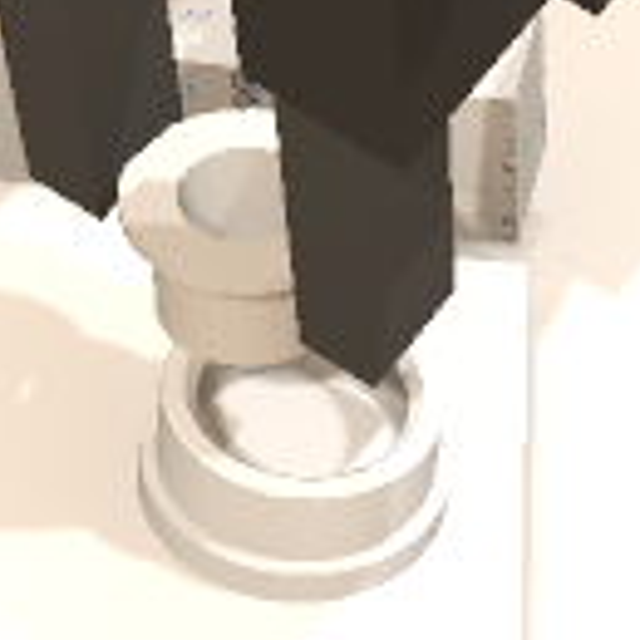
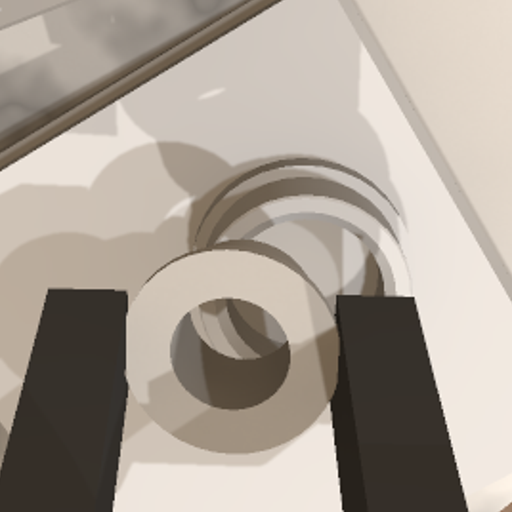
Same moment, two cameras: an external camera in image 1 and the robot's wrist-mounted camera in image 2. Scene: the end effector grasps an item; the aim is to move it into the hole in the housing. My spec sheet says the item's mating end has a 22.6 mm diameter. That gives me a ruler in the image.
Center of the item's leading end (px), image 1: (248, 300)
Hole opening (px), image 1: (304, 387)
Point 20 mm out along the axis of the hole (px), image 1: (318, 275)
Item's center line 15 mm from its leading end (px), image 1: (247, 209)
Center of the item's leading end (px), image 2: (243, 309)
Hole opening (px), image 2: (305, 299)
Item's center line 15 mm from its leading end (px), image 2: (232, 347)
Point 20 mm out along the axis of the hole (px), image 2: (311, 348)
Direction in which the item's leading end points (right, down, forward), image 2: [0.09, -0.26, 0.96]
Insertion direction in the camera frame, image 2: [0.00, -0.27, 0.96]
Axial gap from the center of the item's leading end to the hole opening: 7.9 mm
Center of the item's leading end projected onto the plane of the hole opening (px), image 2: (244, 291)
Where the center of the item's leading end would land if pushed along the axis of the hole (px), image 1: (243, 344)
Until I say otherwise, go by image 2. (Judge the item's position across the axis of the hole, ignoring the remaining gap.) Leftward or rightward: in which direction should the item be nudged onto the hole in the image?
Rightward
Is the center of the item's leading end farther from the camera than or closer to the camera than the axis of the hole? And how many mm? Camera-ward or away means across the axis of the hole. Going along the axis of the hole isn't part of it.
Closer, 1.8 mm
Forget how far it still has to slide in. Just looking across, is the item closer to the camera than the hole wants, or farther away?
closer
